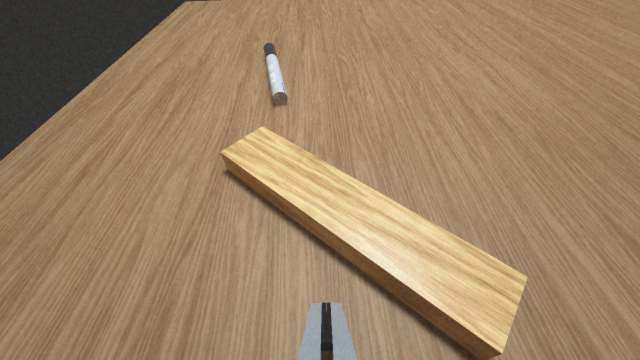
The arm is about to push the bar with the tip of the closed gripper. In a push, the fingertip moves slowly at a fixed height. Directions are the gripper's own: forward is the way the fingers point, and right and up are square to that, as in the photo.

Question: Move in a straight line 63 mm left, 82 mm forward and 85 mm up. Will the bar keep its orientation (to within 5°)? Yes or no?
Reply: No
